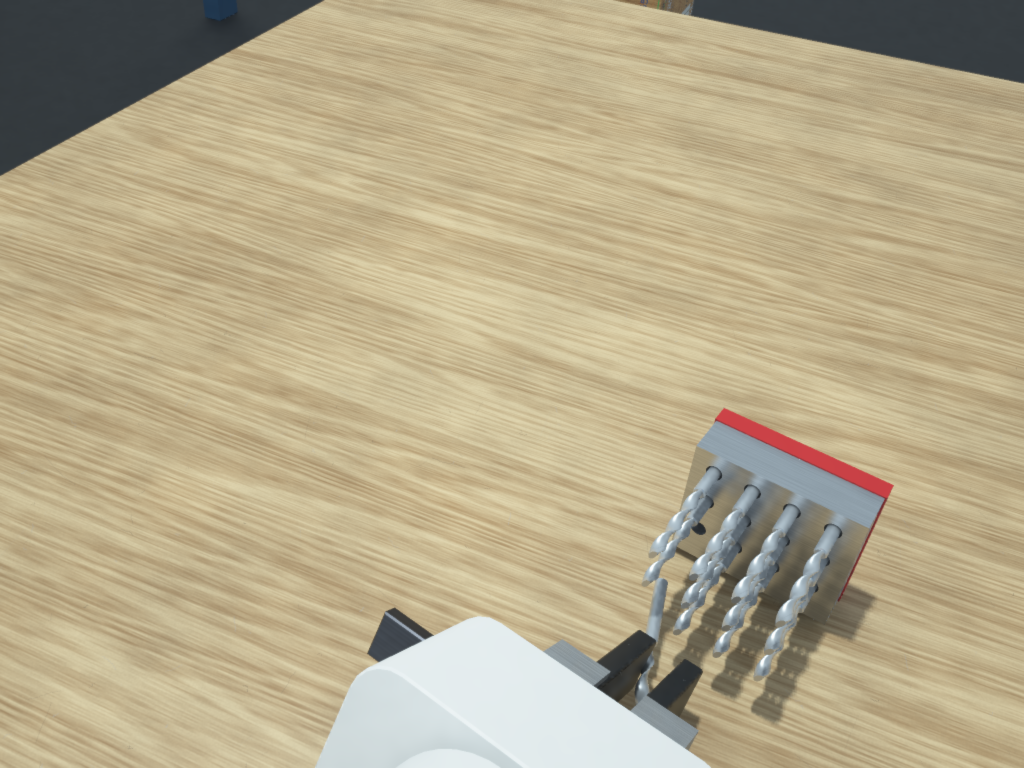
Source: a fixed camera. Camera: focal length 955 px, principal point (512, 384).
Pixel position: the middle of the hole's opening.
(698, 528)
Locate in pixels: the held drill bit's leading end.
(661, 581)
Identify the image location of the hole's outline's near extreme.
(701, 523)
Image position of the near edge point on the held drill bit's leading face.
(663, 578)
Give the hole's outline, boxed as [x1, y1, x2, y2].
[690, 521, 705, 535]
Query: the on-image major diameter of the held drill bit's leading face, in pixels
11
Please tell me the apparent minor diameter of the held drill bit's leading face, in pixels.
7
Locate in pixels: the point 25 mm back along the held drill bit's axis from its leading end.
(652, 633)
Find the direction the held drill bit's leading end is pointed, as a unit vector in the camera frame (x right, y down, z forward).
[0.25, -0.58, 0.77]
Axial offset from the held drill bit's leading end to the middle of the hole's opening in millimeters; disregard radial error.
30.8 mm
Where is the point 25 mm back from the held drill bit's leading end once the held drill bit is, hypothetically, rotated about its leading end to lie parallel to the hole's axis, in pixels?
(629, 625)
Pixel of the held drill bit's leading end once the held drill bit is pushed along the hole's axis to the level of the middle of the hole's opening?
(697, 532)
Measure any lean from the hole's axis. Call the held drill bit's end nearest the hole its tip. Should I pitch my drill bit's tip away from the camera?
No.
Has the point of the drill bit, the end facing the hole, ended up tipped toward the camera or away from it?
Away from it
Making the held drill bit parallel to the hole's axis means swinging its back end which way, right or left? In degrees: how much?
18° left
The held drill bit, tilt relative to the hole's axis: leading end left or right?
left
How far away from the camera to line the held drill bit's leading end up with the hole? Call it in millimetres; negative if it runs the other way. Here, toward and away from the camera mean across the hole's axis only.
-2.5
